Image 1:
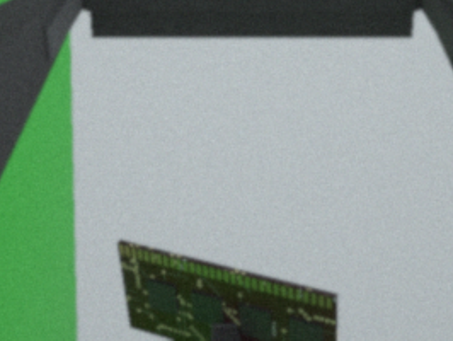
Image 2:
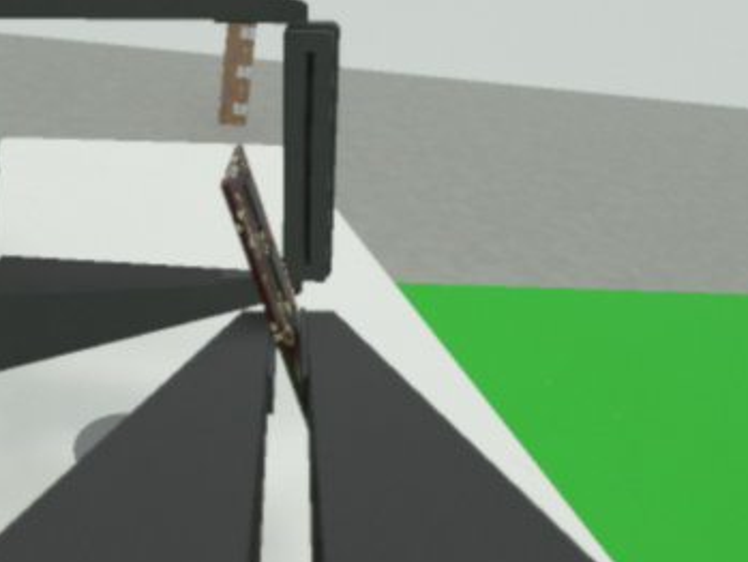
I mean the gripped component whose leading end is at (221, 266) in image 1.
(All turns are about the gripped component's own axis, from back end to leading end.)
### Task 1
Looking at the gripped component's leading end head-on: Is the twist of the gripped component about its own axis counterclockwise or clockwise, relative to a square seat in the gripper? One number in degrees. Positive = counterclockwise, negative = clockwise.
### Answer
-18

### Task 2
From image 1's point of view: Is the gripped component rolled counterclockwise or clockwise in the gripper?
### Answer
Clockwise
